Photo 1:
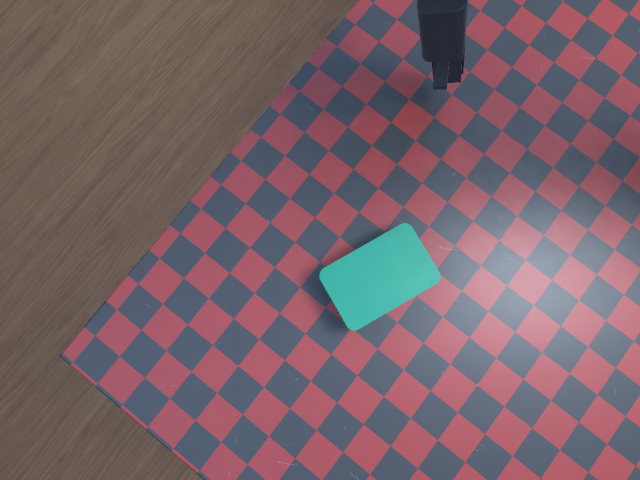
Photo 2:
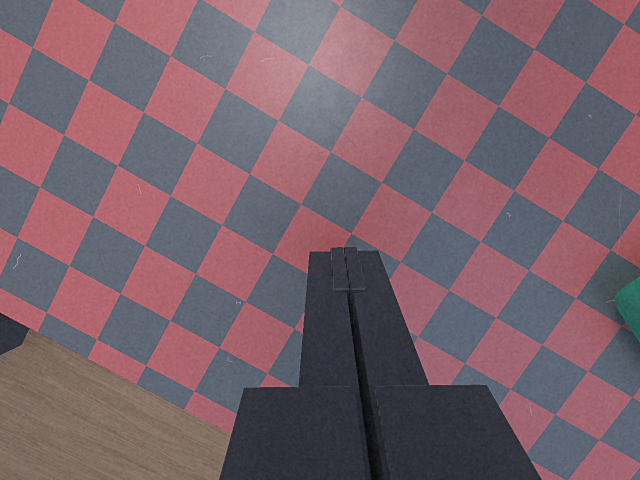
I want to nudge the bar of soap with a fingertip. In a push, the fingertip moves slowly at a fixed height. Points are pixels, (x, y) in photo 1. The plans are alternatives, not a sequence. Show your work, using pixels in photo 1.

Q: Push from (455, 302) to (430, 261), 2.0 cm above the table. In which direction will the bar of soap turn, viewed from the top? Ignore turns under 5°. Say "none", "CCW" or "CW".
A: Center of mass: (377, 276)
Looking along the push, its line passes 4.6 cm right of the center of mass.
Pushing on the right turns it counterclockwise.
Answer: CCW

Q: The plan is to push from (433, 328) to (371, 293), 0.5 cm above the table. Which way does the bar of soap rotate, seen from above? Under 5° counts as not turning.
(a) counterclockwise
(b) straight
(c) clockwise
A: Center of mass: (377, 276)
Looking along the push, its line passes 1.5 cm left of the center of mass.
Pushing on the left turns it clockwise.
Answer: c

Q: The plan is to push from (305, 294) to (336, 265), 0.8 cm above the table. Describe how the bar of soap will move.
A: Center of mass: (377, 276)
Looking along the push, its line passes 3.2 cm left of the center of mass.
Pushing on the left turns it clockwise.
Answer: It slides, and turns clockwise by about 25° (seen from above).

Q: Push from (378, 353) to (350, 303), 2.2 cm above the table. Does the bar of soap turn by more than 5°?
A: Center of mass: (377, 276)
Looking along the push, its line passes 3.4 cm left of the center of mass.
Pushing on the left turns it clockwise.
Answer: Yes.
